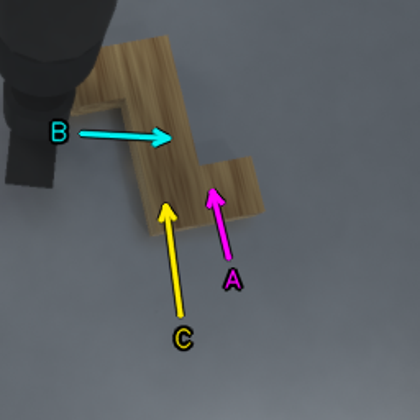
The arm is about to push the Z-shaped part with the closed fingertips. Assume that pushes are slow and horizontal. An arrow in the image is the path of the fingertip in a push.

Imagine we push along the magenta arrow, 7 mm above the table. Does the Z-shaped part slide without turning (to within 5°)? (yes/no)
no
